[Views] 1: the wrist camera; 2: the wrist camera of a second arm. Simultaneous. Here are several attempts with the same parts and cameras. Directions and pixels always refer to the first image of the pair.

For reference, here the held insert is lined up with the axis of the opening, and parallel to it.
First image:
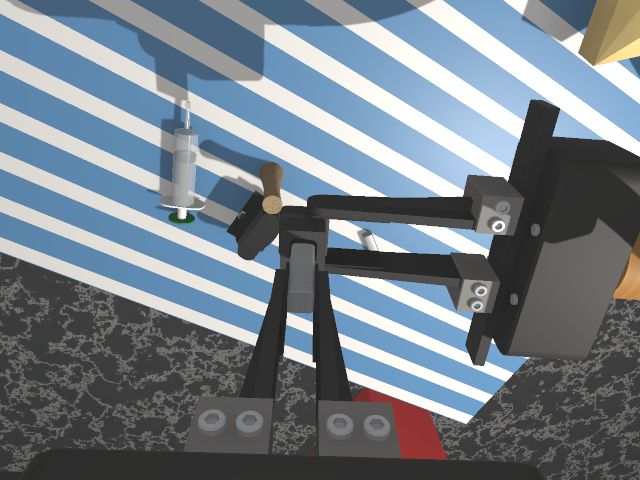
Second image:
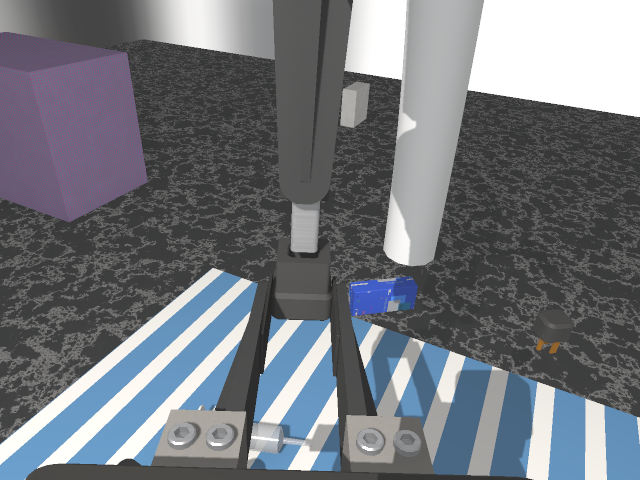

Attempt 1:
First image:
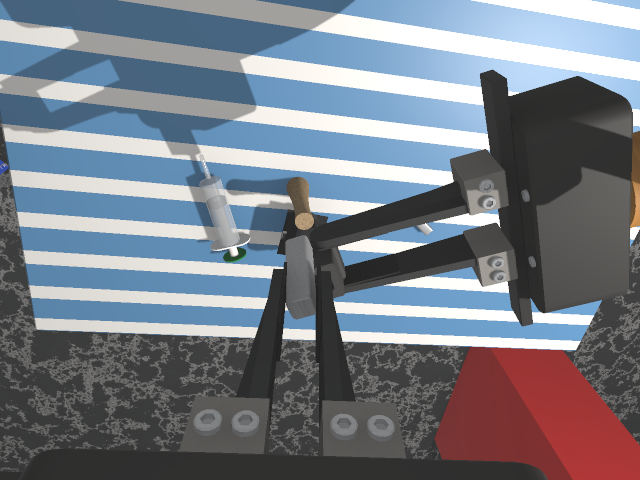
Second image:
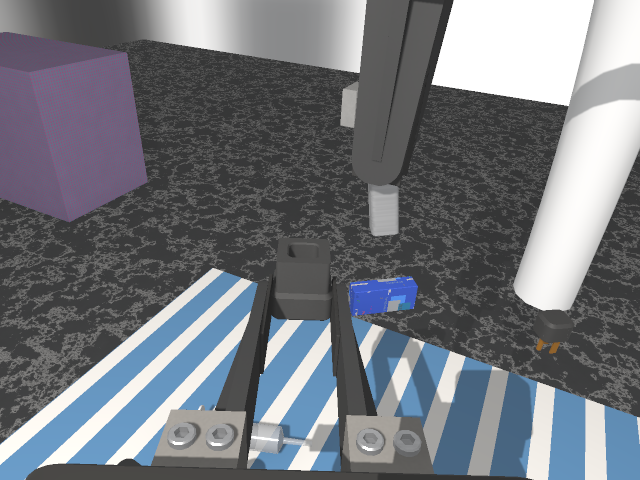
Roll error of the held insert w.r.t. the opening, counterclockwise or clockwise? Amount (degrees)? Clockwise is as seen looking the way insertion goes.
counterclockwise, 0.2°

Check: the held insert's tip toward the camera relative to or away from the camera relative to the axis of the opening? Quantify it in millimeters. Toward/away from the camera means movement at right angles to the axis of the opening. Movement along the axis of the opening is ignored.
toward, 26.7 mm

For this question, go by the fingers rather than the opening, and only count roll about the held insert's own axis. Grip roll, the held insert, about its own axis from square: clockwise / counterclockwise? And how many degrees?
counterclockwise, 21.4°

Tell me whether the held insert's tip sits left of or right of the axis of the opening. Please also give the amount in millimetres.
left, 8.7 mm

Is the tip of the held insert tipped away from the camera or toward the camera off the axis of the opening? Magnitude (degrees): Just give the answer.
toward, 7.7°
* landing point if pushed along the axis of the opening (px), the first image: x=299, y=234
